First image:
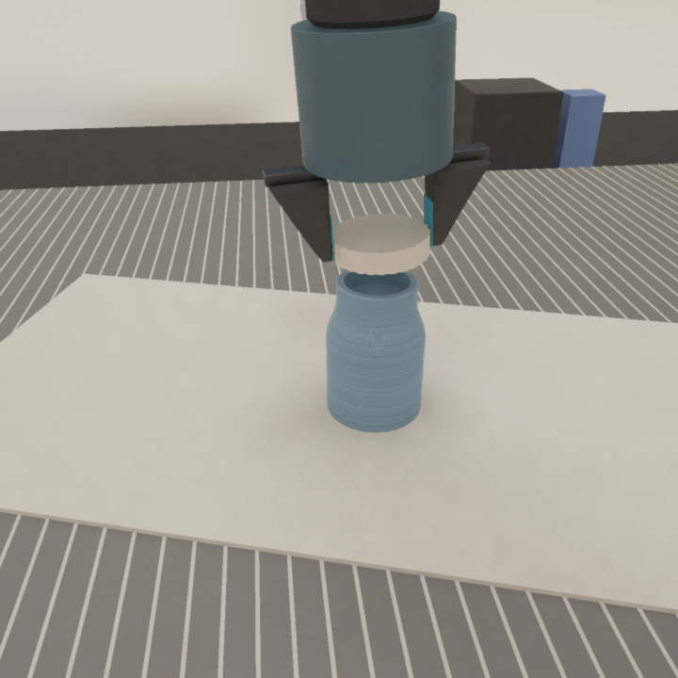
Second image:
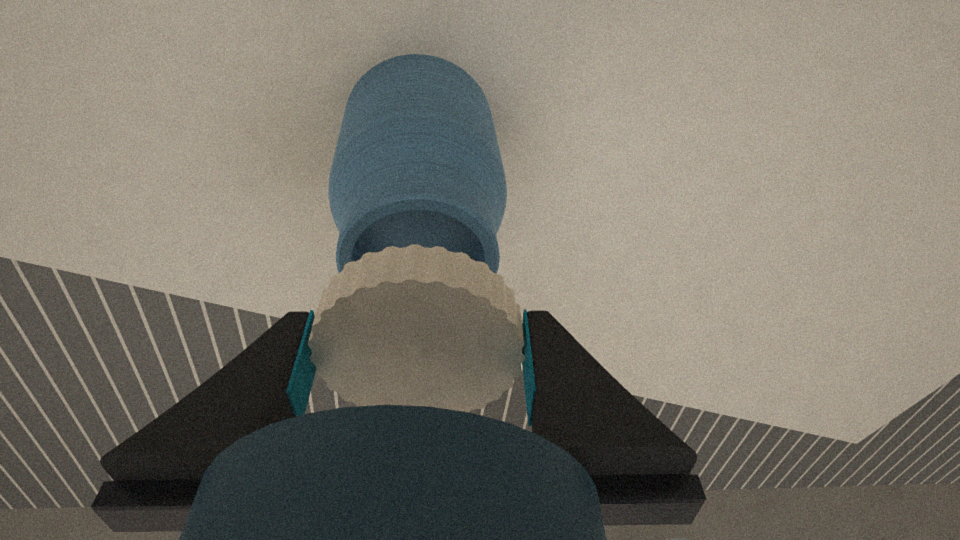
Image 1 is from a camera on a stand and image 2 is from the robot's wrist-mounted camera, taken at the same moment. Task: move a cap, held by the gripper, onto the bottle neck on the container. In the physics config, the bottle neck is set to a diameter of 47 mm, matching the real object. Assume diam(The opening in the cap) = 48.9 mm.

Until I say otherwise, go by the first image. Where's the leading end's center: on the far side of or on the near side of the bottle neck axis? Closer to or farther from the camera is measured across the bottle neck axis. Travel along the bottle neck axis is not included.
Near side

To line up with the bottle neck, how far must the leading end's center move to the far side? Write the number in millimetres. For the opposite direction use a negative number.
4.3

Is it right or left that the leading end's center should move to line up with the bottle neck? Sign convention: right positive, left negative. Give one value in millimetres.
-1.4

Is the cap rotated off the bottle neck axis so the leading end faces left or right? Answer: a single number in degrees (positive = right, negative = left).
3

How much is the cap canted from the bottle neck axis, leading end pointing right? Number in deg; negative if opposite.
3

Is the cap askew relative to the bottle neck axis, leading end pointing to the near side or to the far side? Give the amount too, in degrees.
1° to the far side

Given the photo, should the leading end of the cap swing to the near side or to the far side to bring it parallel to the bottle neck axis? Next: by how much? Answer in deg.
1° to the near side
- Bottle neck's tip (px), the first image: (377, 280)
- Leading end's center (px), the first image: (380, 252)
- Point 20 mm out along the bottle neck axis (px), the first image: (378, 247)
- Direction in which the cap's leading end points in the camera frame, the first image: [0.06, 0.84, 0.53]
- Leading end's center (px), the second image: (420, 323)
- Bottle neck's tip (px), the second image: (419, 265)
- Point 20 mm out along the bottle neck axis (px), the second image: (418, 314)
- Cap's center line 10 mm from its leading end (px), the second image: (418, 351)
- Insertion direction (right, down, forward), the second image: [-0.08, -0.65, 0.76]
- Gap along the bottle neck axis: 18.8 mm
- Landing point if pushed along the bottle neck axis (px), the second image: (420, 276)
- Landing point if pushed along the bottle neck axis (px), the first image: (379, 283)

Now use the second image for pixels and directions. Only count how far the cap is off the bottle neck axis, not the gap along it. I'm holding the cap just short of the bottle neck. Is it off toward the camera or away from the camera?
It's off away from the camera.
